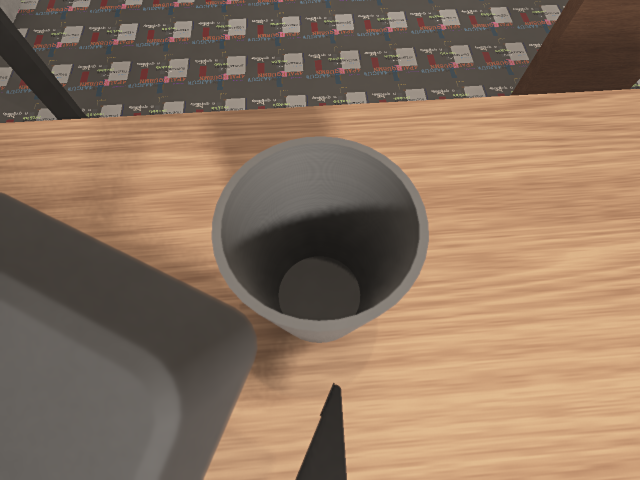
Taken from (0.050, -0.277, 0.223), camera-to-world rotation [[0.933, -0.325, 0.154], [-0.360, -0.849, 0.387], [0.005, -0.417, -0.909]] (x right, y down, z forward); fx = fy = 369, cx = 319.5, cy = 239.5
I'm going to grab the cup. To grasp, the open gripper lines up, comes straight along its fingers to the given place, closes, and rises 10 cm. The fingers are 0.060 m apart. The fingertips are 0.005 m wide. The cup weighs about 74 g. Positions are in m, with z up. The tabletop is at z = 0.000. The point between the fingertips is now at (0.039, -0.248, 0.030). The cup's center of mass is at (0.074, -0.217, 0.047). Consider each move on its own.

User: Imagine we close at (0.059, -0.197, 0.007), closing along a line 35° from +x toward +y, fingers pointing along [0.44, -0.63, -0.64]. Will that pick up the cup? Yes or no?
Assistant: No

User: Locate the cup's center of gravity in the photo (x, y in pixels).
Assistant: (319, 269)

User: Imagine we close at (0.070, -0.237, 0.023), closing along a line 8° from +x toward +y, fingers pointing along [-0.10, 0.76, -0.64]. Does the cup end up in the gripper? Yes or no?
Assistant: No
